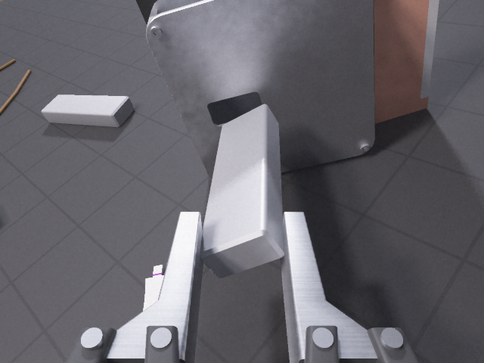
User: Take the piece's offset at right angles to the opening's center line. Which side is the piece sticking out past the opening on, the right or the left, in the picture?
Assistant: right
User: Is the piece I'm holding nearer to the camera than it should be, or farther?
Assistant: It's farther than it should be.
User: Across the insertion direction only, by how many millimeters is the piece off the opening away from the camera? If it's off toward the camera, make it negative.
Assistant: +2.8 mm
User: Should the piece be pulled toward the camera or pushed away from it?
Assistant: pulled
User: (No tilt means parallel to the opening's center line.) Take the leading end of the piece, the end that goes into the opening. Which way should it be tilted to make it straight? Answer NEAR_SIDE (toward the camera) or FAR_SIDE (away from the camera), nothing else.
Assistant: NEAR_SIDE
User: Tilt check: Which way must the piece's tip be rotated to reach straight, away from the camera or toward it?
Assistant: The tip must be rotated 7.7° toward the camera.
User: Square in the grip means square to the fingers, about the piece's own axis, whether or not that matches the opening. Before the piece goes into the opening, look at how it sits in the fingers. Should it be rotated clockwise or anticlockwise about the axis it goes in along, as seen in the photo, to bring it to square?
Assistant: It should be rotated clockwise.
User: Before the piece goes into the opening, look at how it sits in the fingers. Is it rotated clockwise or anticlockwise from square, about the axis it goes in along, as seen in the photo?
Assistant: It's rotated anticlockwise from square.
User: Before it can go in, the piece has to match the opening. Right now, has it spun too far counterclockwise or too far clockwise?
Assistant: counterclockwise
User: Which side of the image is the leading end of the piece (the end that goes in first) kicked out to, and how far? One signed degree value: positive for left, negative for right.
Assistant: -5.7°
